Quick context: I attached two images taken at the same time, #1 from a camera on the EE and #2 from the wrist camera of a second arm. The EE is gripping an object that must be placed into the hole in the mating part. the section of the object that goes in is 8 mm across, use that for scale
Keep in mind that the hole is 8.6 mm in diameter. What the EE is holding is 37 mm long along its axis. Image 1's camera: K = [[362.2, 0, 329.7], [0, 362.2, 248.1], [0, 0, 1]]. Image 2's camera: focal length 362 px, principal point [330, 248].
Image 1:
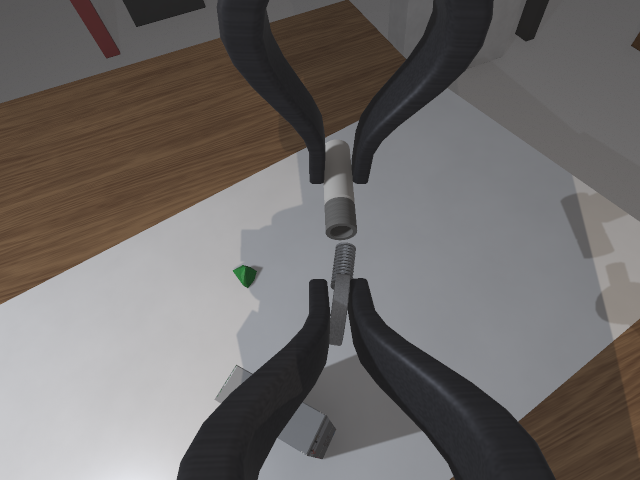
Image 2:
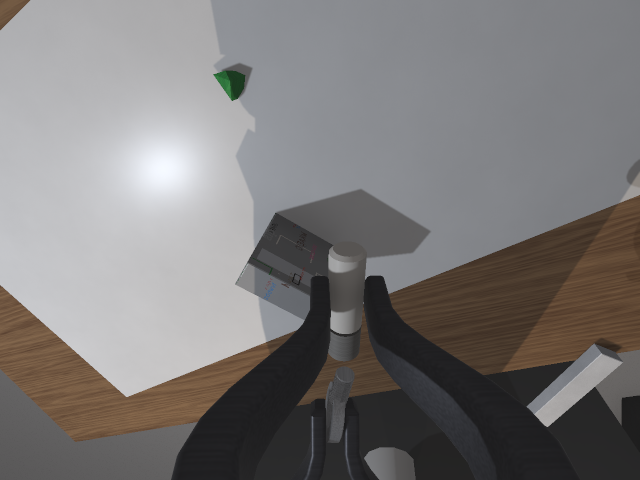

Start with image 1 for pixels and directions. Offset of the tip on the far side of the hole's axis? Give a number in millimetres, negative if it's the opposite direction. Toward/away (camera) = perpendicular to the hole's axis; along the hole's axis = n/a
-4.2
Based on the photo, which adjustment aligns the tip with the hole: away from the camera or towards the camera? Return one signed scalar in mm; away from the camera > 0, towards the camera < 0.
+4.2
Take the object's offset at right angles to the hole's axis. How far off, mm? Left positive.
-1.4 mm
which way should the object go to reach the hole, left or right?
left
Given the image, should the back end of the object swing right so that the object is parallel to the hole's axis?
yes
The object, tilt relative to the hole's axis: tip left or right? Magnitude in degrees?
right, 9°
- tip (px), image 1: [345, 247]
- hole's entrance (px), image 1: [341, 232]
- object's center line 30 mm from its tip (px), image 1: [336, 323]
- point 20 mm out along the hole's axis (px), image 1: [344, 277]
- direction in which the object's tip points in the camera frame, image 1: [0.12, -0.87, 0.48]
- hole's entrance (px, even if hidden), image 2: [343, 348]
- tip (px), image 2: [345, 373]
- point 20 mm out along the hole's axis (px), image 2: [341, 382]
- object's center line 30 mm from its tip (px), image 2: [332, 418]
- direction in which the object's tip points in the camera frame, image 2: [0.18, -0.84, -0.51]
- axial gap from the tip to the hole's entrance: 9.5 mm
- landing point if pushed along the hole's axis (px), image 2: [346, 357]
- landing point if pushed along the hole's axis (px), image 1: [344, 226]
